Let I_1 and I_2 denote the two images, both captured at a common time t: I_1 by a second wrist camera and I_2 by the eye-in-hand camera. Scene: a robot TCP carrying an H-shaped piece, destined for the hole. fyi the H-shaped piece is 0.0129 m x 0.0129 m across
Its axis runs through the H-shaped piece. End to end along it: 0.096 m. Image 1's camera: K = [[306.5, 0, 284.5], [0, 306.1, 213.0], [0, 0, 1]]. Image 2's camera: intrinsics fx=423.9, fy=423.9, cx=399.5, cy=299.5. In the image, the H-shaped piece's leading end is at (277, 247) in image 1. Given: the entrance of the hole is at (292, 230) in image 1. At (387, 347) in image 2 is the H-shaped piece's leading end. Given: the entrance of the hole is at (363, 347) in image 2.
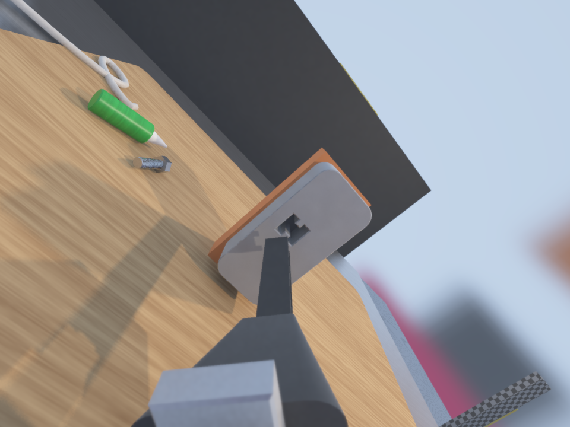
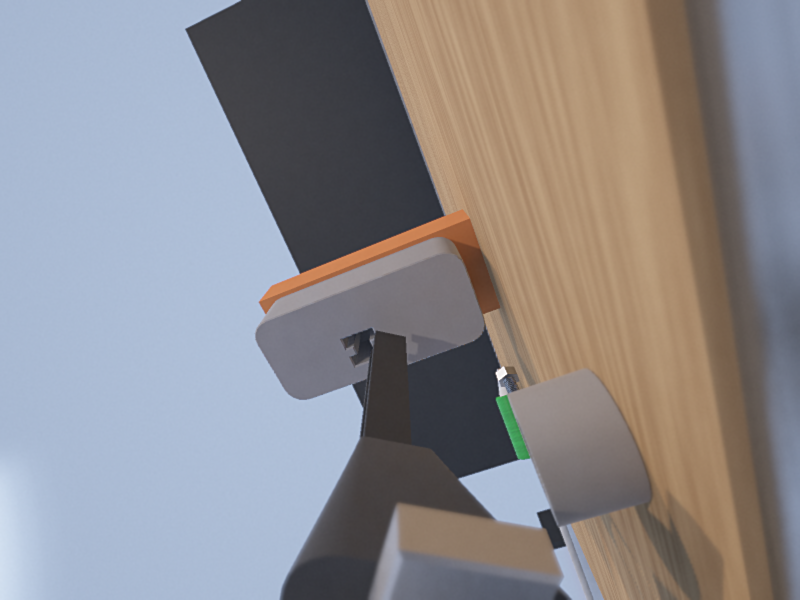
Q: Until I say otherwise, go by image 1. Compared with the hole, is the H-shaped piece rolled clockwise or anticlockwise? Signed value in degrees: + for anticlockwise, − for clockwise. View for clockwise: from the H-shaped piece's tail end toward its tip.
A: -35.2
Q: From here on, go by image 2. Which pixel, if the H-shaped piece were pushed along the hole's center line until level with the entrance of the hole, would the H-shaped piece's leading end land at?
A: (387, 338)
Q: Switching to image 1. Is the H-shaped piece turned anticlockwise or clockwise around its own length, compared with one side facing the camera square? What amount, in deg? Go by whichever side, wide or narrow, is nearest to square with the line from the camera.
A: Anticlockwise, 8.6°
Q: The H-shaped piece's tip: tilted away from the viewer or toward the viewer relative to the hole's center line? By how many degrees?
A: Toward, 1.9°
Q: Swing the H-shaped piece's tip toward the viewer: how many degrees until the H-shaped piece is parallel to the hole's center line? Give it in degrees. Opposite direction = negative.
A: -1.9
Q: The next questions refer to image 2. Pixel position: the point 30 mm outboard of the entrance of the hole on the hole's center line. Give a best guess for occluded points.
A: (357, 385)
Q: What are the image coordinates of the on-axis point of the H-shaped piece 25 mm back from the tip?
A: (386, 377)
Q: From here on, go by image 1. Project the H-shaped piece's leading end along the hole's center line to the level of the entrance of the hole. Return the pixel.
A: (278, 242)
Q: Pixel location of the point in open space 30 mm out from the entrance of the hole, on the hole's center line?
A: (293, 251)
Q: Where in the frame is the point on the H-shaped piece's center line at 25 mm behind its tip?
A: (277, 269)
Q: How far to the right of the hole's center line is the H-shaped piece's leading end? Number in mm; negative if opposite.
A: -8.7
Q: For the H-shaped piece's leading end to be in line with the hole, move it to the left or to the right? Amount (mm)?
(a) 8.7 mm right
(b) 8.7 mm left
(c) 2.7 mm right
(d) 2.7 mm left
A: a
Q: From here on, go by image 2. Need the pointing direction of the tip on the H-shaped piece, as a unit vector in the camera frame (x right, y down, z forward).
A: [-0.01, -0.34, 0.94]
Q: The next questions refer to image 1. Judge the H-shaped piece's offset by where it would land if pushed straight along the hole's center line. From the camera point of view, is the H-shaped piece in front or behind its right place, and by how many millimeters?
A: Behind, 8.0 mm
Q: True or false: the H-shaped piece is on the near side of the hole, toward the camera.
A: False
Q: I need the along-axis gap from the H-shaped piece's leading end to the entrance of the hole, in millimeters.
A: 7.8 mm
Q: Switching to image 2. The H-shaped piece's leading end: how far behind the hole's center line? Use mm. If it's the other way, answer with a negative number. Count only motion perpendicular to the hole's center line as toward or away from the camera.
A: -5.7
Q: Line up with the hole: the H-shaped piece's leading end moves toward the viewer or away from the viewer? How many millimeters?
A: Away, 5.7 mm
